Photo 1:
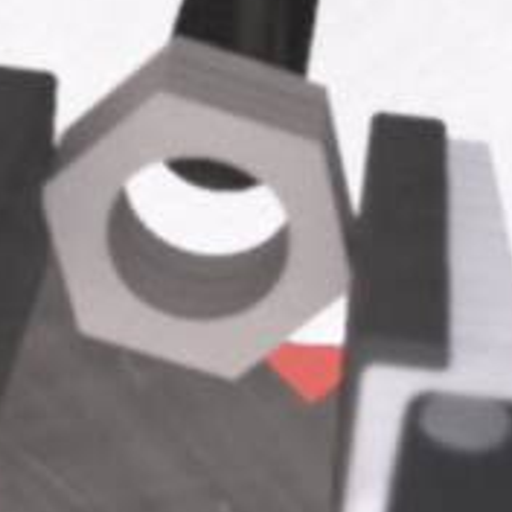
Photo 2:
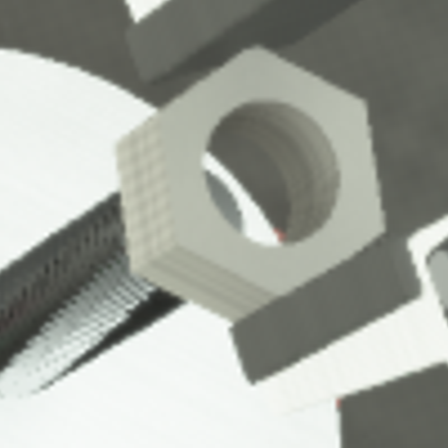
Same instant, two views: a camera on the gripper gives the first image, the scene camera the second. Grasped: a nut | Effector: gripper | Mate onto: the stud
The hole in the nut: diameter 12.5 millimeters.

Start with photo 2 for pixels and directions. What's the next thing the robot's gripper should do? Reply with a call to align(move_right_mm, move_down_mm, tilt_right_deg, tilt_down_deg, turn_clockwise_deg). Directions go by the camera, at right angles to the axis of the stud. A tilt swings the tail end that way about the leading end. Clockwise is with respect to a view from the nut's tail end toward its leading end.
align(0.0, -0.1, 0, 0, 0)
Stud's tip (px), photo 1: x=222, y=126
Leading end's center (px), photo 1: x=211, y=176
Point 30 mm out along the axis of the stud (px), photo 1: x=177, y=320
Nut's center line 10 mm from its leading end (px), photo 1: x=198, y=239
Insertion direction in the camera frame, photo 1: [0.02, -0.46, 0.89]
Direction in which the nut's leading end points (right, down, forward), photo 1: [0.02, -0.46, 0.89]
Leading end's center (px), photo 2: x=224, y=201
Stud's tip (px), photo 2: x=185, y=225
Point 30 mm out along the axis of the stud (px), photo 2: x=327, y=135
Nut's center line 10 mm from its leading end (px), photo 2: x=271, y=172
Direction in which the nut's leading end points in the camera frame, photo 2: [-0.45, 0.37, 0.81]
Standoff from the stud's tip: 8.6 mm
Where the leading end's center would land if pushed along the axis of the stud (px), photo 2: x=185, y=226
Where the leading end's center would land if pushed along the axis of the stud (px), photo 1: x=222, y=127

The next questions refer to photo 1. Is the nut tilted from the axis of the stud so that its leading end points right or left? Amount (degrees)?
0 degrees
